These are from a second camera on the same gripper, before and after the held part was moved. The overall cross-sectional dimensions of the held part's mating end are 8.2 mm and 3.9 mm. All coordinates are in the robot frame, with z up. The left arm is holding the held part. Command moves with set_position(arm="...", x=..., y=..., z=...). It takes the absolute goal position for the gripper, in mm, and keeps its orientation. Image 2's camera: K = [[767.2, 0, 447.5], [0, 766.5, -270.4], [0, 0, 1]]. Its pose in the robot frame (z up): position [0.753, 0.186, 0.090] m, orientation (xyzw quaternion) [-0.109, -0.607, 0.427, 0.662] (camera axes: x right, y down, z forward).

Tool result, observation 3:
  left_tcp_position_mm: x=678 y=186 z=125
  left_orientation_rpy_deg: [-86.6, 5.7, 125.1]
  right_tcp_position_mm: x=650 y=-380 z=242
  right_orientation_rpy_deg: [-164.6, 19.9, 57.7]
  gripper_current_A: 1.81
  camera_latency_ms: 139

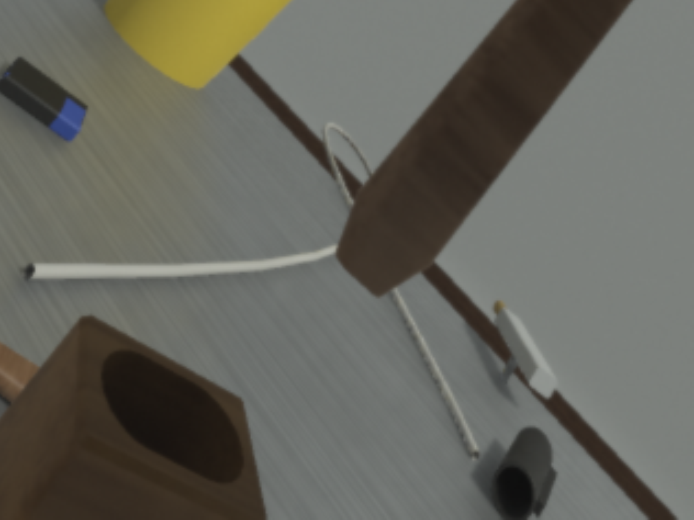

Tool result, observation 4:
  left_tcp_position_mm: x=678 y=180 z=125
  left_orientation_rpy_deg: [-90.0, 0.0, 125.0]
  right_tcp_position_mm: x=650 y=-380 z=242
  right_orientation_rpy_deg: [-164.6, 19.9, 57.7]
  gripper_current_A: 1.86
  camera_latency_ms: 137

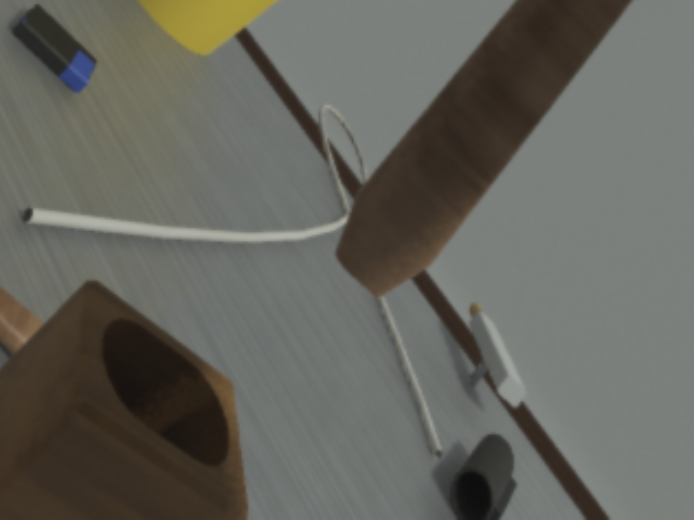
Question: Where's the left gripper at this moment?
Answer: x=678 y=180 z=125
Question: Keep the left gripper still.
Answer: set_position(arm="left", x=678, y=180, z=125)
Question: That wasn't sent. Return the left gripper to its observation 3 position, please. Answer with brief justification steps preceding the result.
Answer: Now at x=678 y=180 z=125
Move by x=0 y=6 z=0
x: 678 + 0 = 678
y: 180 + 6 = 186
z: 125 + 0 = 125
=> set_position(arm="left", x=678, y=186, z=125)
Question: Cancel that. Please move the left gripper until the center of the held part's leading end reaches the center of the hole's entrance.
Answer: set_position(arm="left", x=686, y=176, z=114)
